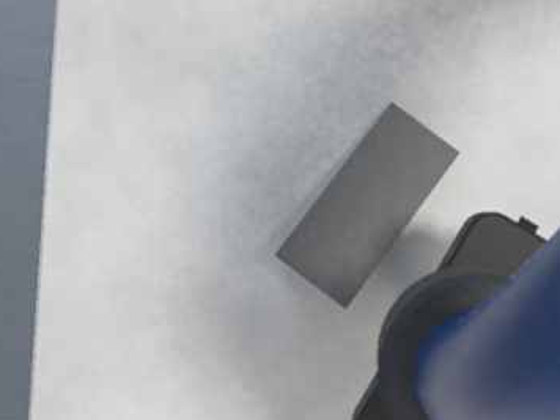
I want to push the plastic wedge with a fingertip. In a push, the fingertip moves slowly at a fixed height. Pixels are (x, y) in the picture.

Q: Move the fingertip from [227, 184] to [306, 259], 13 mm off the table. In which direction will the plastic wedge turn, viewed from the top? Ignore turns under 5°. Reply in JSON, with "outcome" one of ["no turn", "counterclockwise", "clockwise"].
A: {"outcome": "counterclockwise"}
